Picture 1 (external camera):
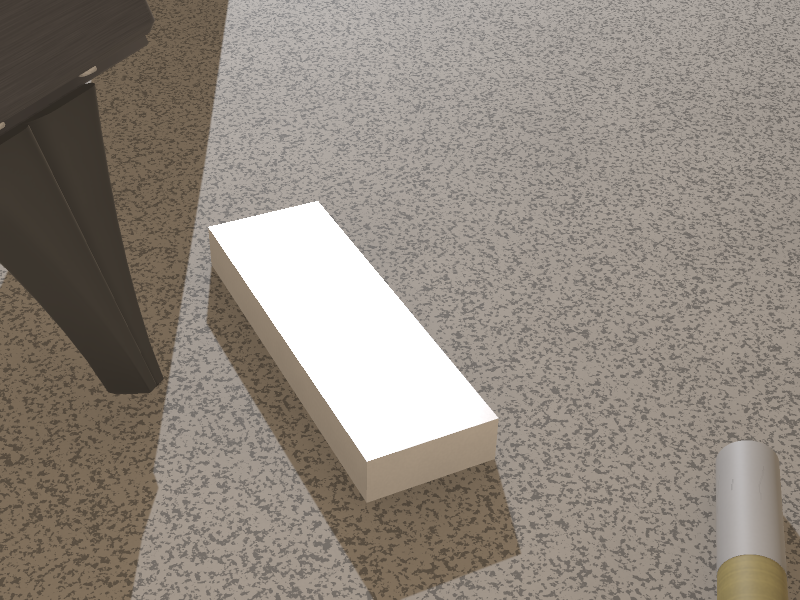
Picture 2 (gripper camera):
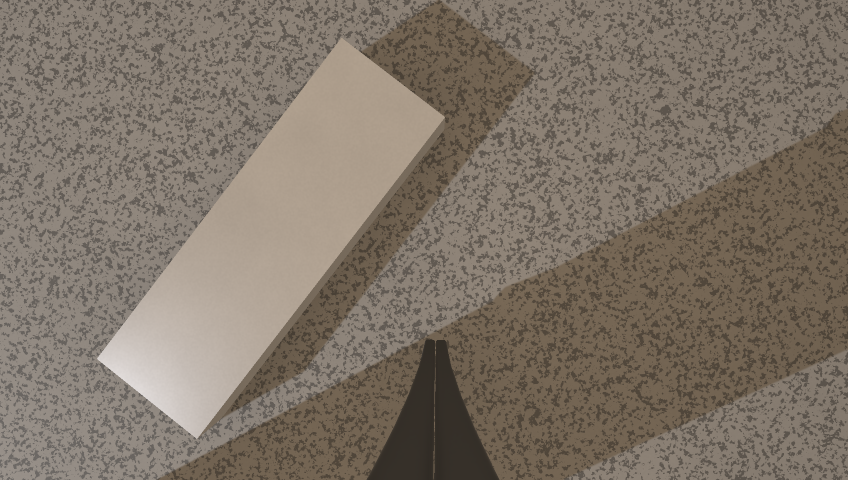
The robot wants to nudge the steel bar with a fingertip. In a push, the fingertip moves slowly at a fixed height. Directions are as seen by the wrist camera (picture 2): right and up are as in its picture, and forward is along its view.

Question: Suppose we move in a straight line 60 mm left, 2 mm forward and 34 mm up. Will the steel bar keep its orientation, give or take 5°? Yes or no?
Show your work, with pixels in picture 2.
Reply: The push goes from (435, 360) to (242, 251).
In picture 2, it goes mostly left.
The center of mass is at (277, 239).
The push's line passes below the center of mass.
Pushing left, below the center of mass, turns it clockwise.
Answer: No

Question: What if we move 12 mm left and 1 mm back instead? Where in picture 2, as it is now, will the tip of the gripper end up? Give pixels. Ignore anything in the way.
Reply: (397, 361)

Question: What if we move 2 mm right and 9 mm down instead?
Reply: (442, 390)

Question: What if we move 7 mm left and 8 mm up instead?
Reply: (411, 336)

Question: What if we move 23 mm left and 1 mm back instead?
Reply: (359, 361)

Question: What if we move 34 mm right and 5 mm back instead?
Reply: (550, 365)
